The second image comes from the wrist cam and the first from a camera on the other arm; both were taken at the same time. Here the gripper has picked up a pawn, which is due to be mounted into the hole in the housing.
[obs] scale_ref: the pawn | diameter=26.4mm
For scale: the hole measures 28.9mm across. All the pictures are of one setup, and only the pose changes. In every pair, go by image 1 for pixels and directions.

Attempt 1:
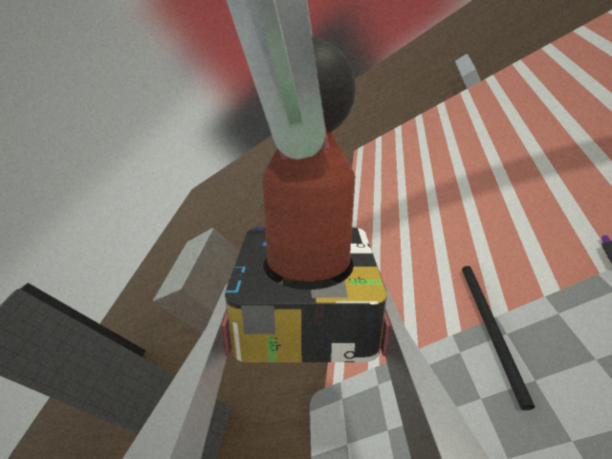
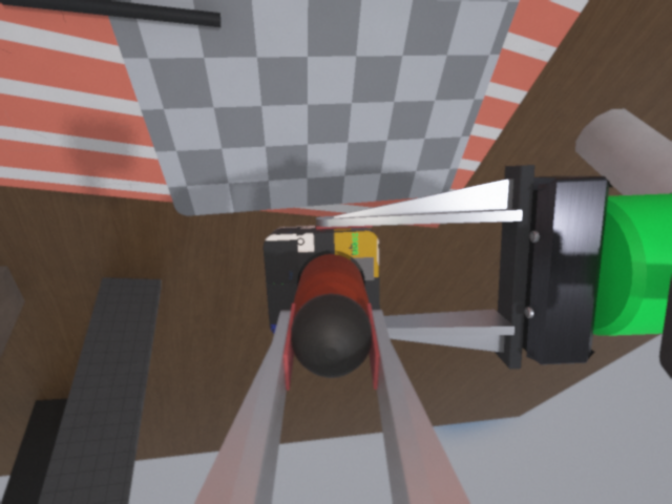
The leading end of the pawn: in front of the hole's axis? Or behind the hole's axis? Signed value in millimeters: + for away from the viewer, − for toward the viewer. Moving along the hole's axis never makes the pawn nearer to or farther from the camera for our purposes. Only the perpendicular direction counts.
0
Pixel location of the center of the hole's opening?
(308, 263)
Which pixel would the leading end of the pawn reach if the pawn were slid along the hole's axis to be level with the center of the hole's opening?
(308, 263)

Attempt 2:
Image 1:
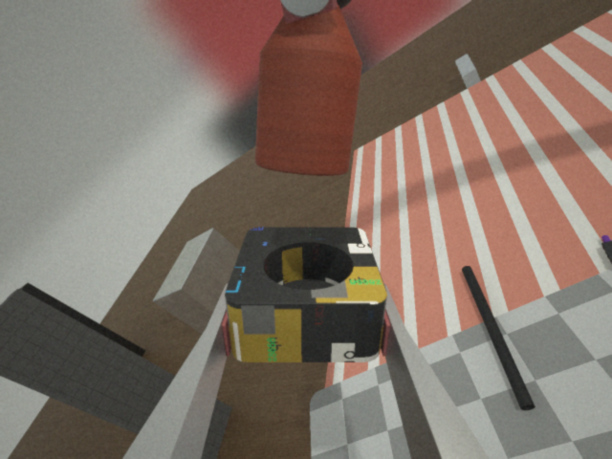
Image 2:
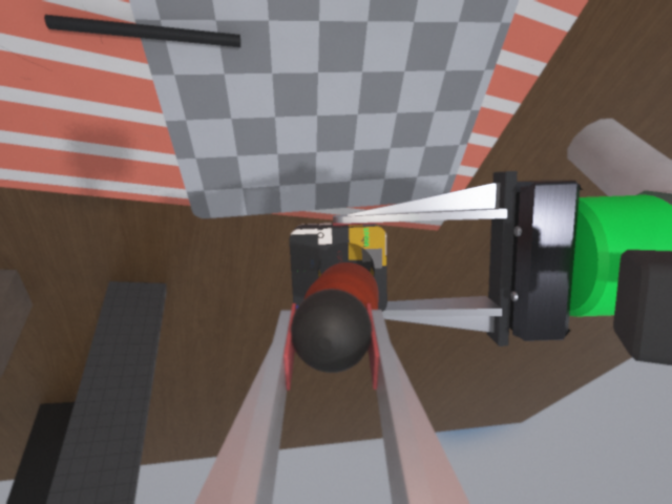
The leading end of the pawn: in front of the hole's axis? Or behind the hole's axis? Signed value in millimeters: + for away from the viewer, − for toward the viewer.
1
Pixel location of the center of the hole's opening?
(308, 263)
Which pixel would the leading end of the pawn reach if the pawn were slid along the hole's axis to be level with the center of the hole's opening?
(302, 261)

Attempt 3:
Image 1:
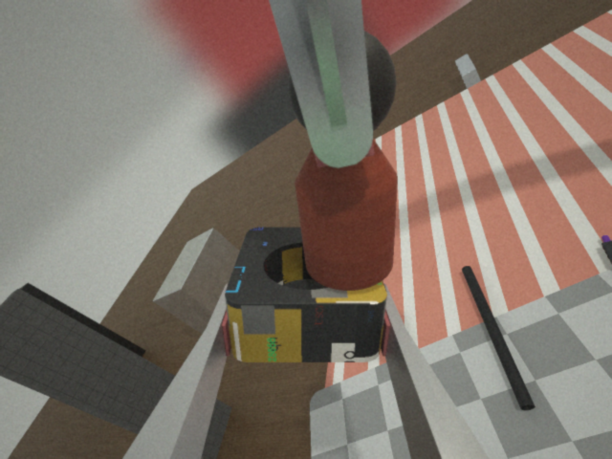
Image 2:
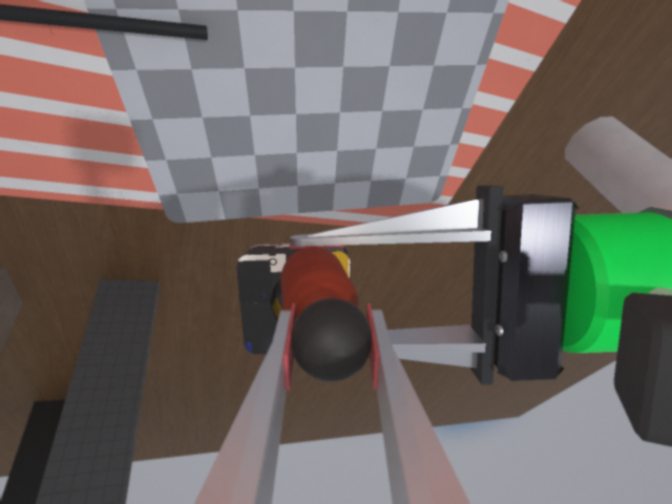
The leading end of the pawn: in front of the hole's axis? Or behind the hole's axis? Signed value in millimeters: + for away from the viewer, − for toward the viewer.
-4
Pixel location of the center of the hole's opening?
(308, 263)
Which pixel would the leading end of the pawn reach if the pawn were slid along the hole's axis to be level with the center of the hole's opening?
(348, 270)

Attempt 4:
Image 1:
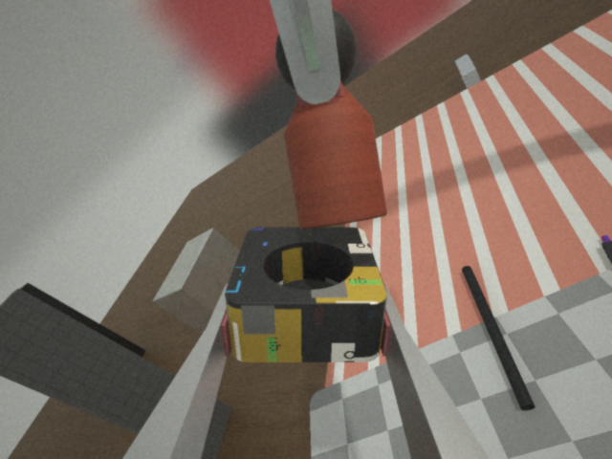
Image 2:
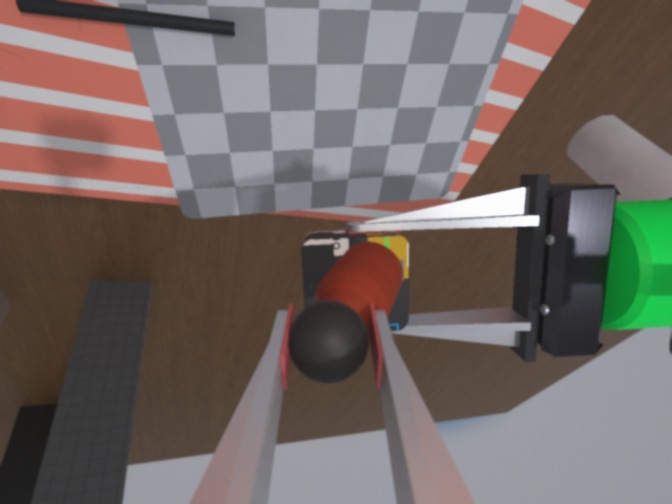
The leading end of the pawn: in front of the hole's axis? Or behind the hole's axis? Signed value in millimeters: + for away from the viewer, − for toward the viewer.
-1
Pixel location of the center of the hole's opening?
(308, 263)
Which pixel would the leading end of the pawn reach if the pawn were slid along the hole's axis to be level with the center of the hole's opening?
(340, 265)

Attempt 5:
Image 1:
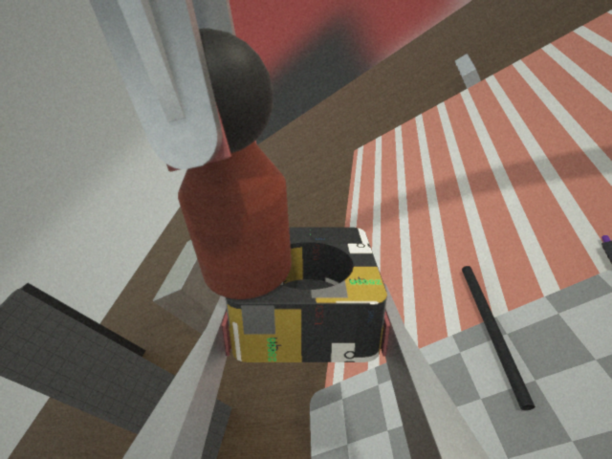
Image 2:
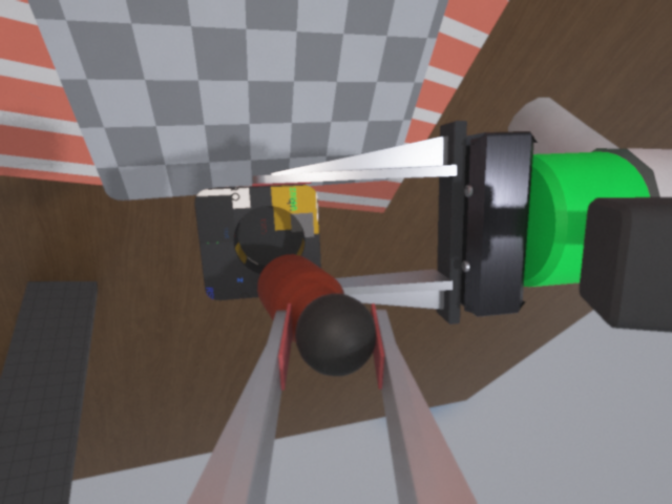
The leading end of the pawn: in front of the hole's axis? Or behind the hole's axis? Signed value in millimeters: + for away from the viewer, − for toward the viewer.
-5
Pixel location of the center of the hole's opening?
(308, 263)
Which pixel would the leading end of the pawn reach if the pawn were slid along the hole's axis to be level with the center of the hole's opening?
(248, 274)

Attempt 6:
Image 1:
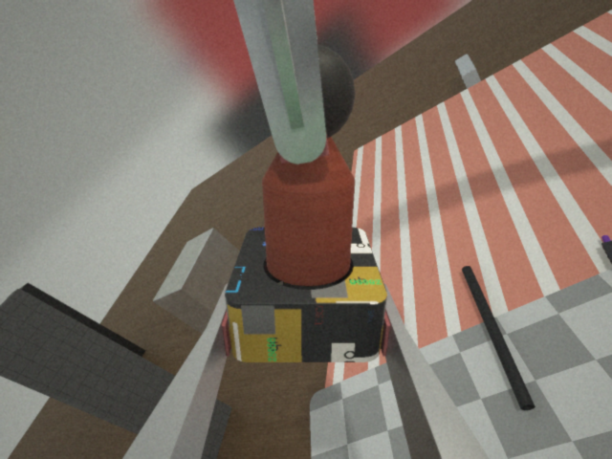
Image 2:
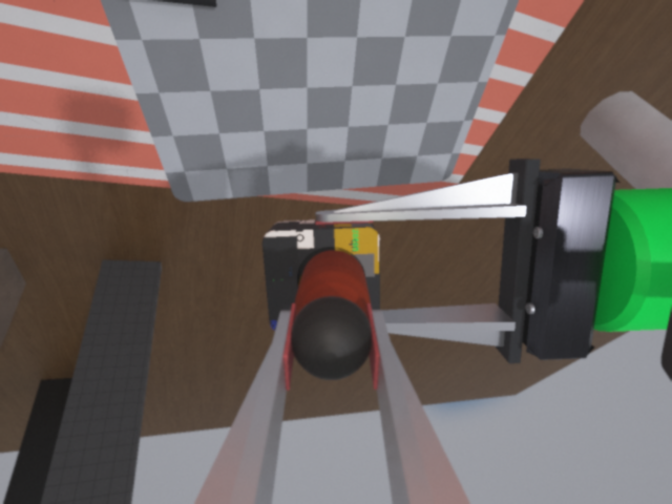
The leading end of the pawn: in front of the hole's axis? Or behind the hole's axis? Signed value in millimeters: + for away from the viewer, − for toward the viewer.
-1
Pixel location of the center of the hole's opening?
(308, 263)
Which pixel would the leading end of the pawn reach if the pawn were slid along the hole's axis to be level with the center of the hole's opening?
(308, 264)
